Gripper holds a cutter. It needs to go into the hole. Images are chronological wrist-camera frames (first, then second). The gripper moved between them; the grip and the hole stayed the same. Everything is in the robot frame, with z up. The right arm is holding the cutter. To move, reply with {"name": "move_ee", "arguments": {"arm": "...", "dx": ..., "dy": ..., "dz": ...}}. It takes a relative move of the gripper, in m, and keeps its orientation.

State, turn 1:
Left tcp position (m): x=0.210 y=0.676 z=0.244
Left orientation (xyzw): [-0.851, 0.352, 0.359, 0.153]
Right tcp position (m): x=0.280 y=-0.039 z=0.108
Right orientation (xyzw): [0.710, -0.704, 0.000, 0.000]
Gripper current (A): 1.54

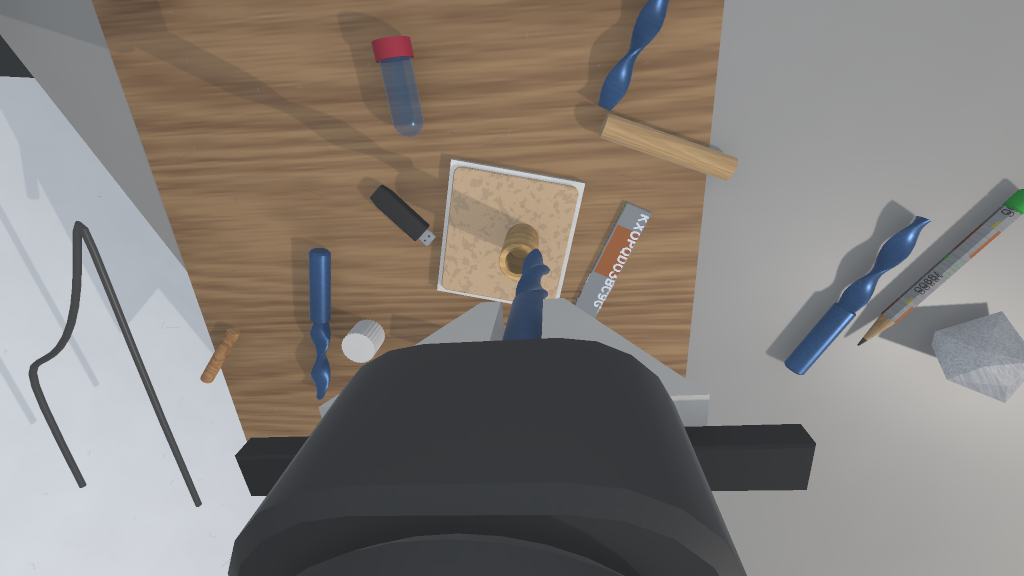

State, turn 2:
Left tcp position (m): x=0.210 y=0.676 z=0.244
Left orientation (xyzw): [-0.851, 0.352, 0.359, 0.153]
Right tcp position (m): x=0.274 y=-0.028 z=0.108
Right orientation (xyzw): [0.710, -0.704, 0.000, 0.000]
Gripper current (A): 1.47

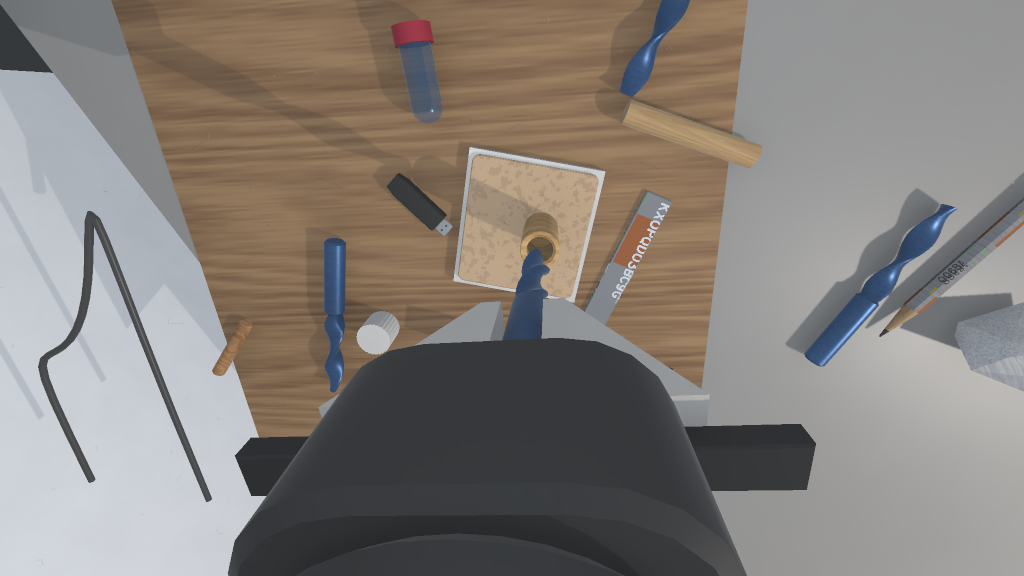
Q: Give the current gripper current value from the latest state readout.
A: 1.47 A
